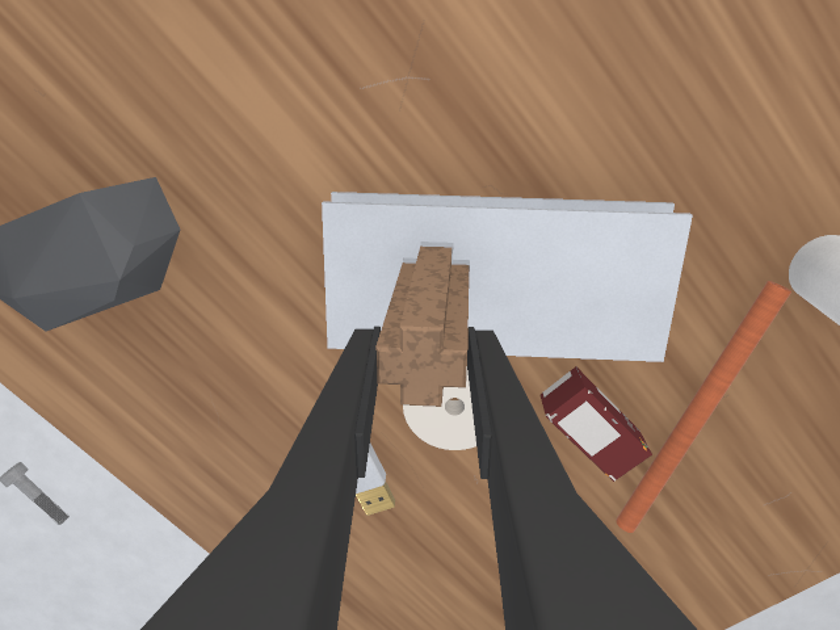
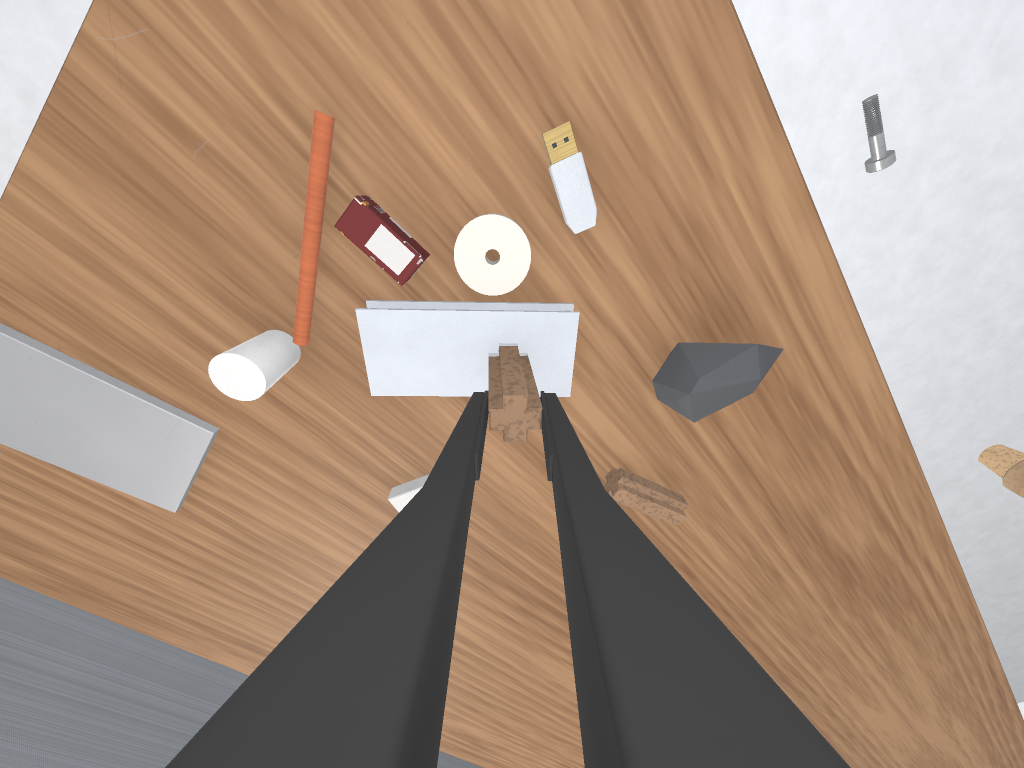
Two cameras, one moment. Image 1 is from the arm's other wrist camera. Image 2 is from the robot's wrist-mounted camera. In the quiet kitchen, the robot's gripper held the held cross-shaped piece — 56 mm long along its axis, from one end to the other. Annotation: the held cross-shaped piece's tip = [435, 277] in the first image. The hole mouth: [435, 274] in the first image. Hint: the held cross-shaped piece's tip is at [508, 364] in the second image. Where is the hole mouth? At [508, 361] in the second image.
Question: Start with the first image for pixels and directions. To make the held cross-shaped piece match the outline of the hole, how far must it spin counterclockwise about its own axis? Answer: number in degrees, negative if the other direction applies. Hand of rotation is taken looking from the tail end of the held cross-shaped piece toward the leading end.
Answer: -1

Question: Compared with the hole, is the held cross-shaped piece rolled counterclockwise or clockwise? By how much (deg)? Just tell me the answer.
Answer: counterclockwise, 1°
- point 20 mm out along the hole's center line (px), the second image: [508, 379]
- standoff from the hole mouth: 2.9 mm
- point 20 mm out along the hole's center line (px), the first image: [434, 297]
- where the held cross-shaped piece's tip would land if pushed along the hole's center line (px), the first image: [435, 274]

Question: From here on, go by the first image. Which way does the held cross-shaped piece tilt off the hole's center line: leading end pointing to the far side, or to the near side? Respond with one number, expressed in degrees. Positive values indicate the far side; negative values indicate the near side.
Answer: -2

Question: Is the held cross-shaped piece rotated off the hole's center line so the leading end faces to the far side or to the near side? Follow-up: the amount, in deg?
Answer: near side, 2°
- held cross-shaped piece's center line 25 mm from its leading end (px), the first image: [430, 311]
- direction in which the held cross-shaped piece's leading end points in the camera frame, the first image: [0.08, -0.42, 0.90]
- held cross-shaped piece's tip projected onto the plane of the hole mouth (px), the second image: [508, 361]

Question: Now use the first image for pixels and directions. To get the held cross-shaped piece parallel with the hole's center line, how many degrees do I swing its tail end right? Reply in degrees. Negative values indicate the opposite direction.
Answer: 2

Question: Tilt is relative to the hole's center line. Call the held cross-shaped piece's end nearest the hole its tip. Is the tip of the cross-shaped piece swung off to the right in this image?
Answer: Yes.
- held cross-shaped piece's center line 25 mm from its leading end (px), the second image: [511, 385]
